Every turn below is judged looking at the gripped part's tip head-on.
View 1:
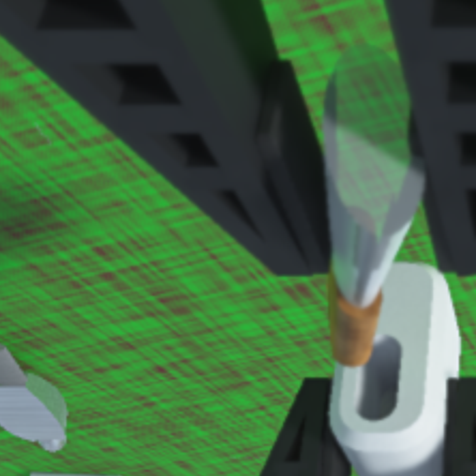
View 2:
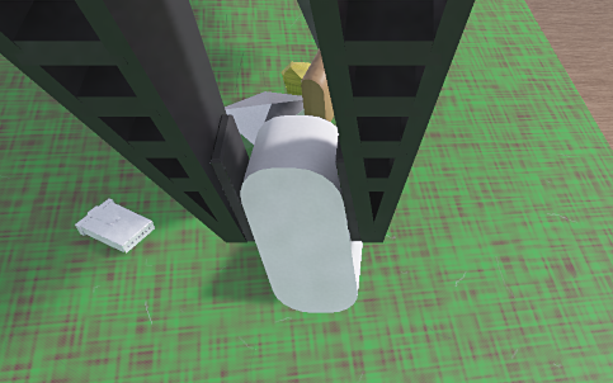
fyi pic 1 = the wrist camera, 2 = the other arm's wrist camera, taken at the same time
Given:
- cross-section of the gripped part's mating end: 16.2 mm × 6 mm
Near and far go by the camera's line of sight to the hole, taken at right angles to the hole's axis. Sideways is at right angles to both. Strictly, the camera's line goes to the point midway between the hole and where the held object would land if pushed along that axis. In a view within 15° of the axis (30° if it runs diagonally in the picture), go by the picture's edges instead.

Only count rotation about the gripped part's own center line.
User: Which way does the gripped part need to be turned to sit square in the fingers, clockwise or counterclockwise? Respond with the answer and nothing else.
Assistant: counterclockwise
